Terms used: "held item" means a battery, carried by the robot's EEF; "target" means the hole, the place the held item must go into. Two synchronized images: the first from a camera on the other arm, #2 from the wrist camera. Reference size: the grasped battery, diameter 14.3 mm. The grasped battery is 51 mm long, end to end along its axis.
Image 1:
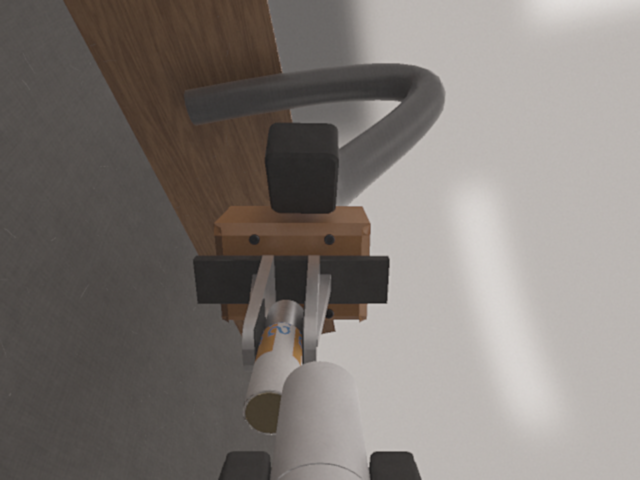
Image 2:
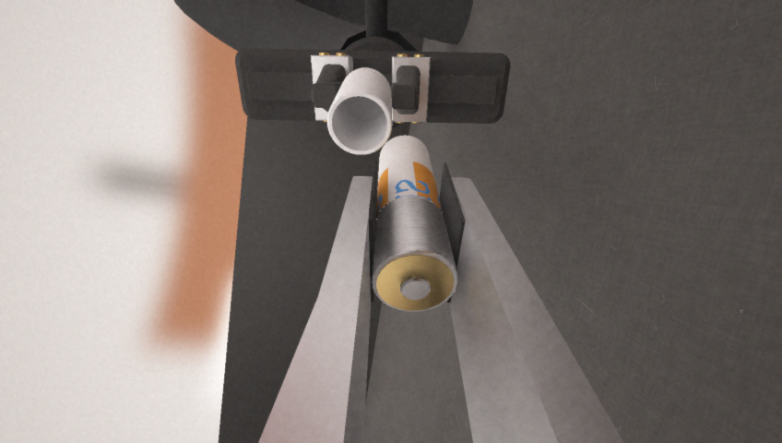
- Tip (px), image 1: [270, 413]
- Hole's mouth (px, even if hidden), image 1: [319, 392]
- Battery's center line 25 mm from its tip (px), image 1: [279, 355]
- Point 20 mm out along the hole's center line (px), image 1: [319, 345]
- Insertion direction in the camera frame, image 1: [0.00, 0.31, -0.95]
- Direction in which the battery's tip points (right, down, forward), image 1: [0.00, 0.31, -0.95]
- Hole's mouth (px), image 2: [359, 124]
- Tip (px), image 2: [404, 158]
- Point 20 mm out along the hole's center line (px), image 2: [353, 153]
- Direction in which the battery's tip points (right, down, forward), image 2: [0.00, -0.57, 0.82]
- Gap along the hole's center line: 3 mm
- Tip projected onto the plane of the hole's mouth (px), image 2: [403, 155]
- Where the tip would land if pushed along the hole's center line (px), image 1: [268, 421]
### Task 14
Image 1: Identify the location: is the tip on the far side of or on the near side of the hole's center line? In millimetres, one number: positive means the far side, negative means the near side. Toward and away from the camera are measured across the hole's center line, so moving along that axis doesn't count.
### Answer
10
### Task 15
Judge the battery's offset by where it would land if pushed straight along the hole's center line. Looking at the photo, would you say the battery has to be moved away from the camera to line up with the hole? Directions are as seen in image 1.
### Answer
No
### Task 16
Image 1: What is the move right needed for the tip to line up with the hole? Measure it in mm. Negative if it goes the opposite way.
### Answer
12
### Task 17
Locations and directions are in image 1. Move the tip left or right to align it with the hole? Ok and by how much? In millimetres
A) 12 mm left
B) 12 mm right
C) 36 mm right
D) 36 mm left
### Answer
B
